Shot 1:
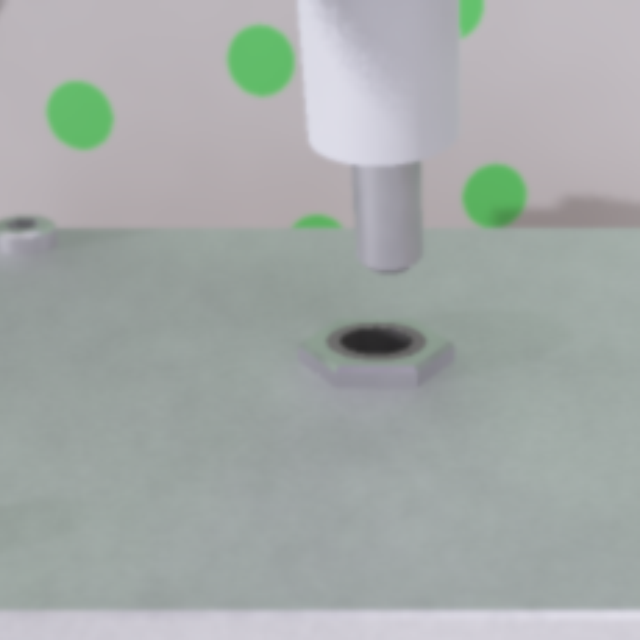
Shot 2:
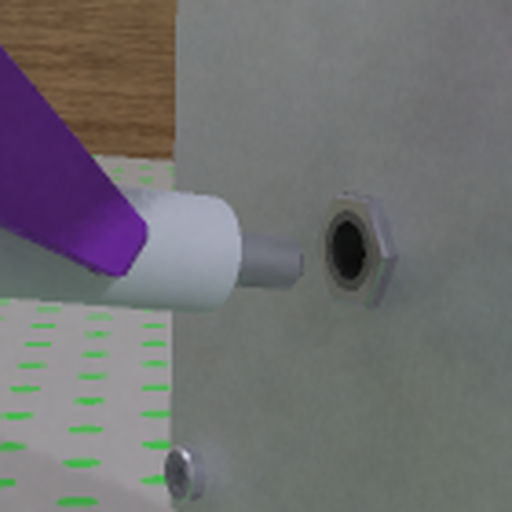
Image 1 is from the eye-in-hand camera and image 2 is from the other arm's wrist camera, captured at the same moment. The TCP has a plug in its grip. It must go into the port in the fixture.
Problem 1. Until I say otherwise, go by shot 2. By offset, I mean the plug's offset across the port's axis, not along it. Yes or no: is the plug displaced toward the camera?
No
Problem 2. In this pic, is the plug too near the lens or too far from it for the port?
Too far
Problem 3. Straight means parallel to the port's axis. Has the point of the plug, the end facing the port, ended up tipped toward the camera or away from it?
Away from it
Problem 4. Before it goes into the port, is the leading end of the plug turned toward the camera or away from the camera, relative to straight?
away
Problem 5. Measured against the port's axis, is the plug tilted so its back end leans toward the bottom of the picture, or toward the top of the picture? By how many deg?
Up, 8°
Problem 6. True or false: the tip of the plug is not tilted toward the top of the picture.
True
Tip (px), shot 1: [390, 263]
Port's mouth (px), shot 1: [376, 341]
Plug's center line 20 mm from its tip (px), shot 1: [379, 12]
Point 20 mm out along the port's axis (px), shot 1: [376, 93]
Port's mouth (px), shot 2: [348, 250]
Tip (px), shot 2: [292, 264]
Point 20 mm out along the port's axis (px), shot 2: [185, 262]
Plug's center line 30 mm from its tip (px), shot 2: [43, 238]
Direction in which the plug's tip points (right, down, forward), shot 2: [0.76, 0.16, 0.63]
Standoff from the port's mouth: 6.3 mm
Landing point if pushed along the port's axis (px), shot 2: [341, 260]
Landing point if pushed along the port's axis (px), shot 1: [390, 335]
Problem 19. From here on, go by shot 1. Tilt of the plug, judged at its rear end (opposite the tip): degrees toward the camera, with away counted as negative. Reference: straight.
9°
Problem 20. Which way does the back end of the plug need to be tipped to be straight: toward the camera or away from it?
The back end needs to be tipped away from the camera.
